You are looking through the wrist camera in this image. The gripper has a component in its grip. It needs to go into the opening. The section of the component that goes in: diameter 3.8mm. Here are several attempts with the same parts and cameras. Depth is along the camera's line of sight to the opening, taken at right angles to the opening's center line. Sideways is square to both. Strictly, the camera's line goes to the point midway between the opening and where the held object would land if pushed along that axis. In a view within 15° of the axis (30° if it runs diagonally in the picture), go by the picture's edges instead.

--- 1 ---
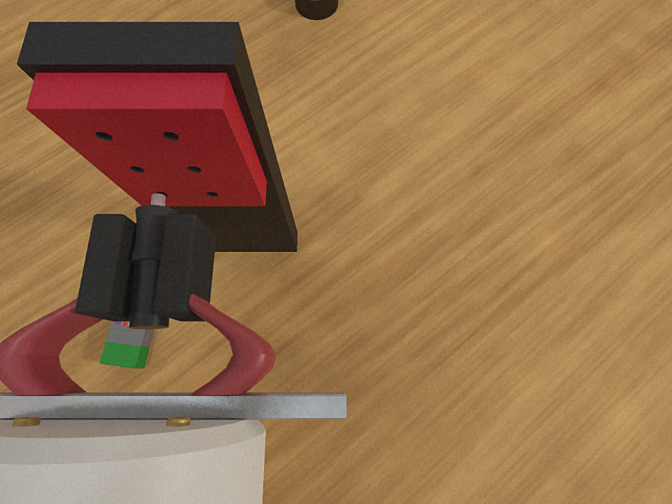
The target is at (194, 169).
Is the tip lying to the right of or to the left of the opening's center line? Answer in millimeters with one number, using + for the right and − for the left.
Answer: -8.9
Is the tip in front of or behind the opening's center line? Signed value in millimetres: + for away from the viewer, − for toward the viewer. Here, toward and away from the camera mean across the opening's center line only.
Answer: 4.8
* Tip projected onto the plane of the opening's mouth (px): (162, 170)
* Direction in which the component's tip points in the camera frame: [-0.06, -0.96, 0.27]

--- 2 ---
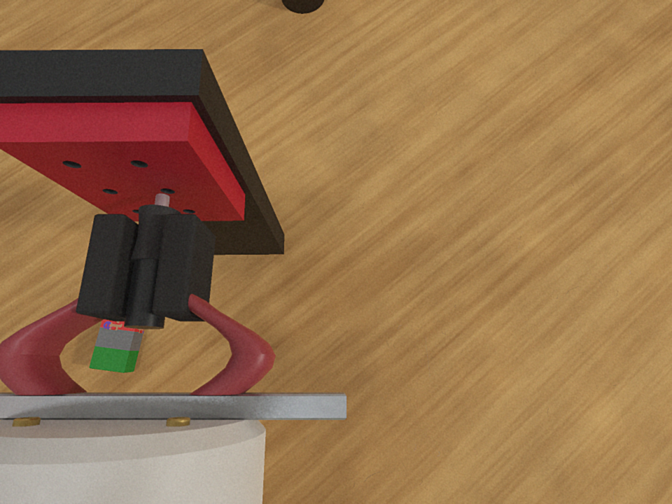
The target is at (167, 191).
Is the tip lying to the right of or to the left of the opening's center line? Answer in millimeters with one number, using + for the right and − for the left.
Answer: -1.2
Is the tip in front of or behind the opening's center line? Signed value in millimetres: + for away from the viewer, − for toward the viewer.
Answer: -0.5
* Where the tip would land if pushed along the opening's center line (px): (163, 189)
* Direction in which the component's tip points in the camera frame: [0.00, -0.96, 0.29]

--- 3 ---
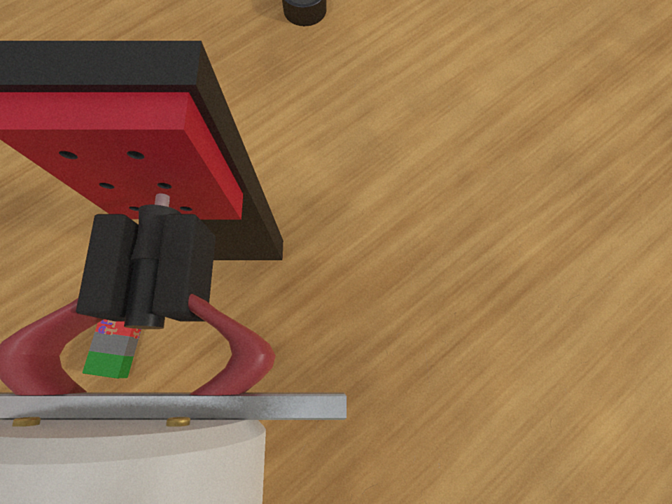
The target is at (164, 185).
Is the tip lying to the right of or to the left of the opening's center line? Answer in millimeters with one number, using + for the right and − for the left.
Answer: 0.0
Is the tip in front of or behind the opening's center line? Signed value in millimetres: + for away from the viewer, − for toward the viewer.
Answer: 0.0
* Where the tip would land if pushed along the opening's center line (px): (164, 185)
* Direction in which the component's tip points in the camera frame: [0.00, -0.96, 0.29]

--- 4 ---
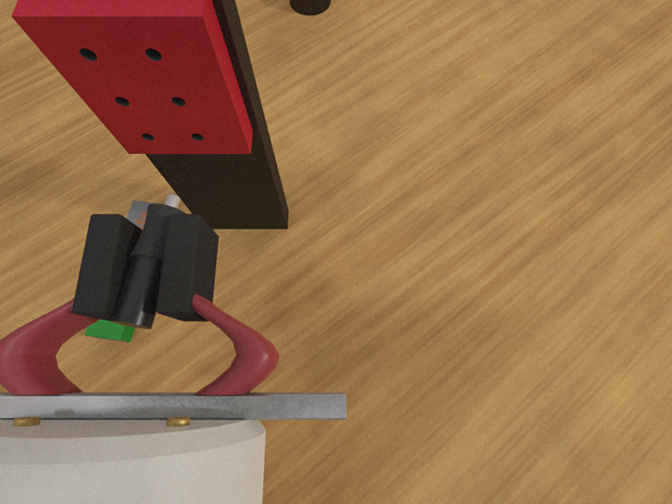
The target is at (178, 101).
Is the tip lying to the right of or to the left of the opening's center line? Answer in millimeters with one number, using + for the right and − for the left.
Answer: 3.3
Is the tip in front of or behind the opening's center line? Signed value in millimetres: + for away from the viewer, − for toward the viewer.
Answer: 6.7
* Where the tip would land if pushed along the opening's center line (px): (187, 117)
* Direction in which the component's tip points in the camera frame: [0.14, -0.93, 0.35]

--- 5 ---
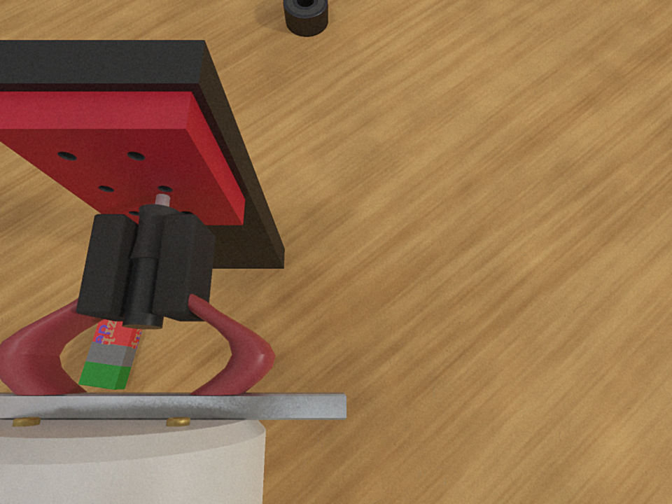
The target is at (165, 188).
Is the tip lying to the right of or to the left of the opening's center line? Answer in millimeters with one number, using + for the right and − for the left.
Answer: -0.2
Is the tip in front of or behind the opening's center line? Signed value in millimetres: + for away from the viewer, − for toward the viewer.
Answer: 2.7
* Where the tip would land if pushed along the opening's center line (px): (164, 192)
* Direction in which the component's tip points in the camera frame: [0.00, -0.95, 0.32]
